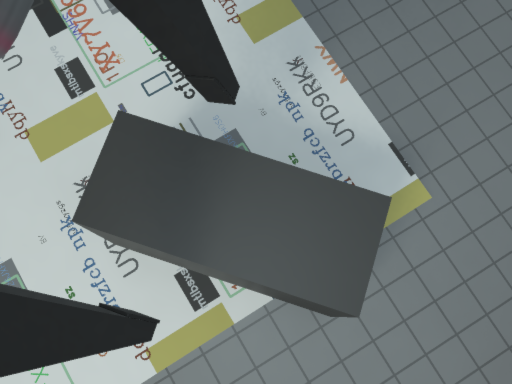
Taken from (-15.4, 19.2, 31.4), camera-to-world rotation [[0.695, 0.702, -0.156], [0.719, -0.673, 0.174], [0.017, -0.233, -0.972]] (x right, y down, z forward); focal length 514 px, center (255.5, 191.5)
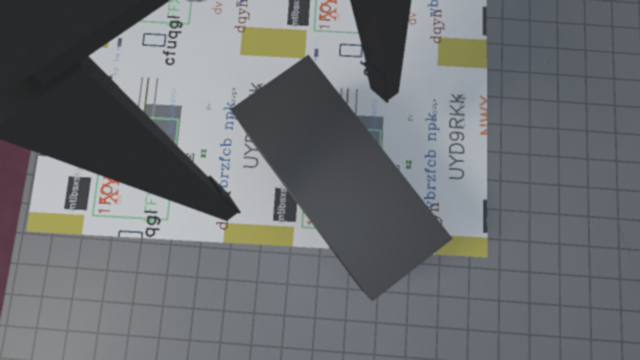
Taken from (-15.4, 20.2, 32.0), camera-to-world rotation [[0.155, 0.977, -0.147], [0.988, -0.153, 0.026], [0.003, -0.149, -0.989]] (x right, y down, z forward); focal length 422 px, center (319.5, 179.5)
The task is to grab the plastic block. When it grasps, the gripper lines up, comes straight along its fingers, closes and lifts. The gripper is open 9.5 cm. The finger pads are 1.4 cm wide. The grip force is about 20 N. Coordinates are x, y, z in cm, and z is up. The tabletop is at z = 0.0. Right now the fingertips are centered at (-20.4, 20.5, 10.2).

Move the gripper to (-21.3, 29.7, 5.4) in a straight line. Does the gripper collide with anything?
Yes
